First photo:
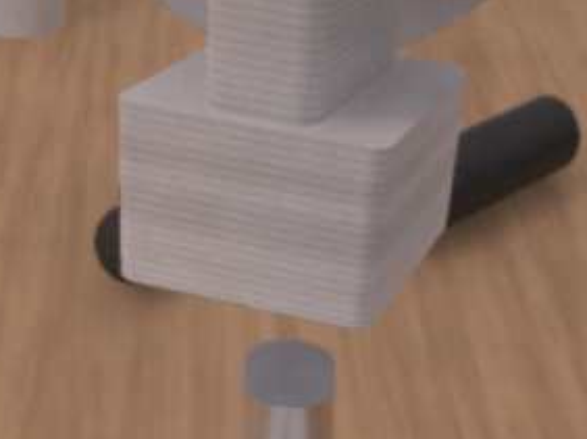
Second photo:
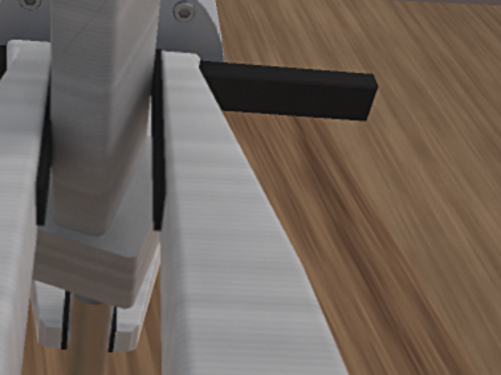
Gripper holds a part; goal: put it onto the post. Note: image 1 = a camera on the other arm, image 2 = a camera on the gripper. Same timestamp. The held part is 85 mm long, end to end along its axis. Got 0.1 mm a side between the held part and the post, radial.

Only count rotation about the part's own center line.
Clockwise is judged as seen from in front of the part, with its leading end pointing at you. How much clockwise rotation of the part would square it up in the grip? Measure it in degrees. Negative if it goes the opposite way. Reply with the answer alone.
18
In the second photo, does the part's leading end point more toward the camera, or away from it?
away
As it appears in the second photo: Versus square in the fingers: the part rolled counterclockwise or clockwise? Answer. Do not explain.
clockwise
